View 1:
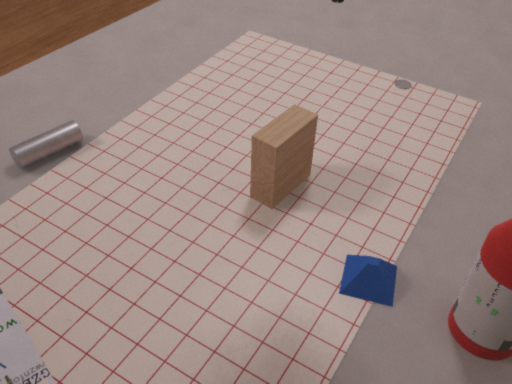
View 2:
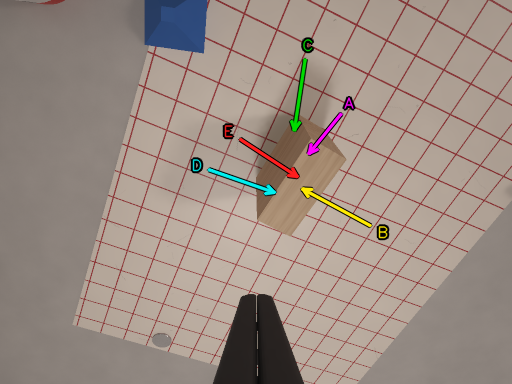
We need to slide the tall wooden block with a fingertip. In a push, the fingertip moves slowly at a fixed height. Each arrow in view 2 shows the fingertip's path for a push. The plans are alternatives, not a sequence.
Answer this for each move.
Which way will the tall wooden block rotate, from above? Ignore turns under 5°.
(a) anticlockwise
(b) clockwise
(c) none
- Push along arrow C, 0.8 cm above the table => c
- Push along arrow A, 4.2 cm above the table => c
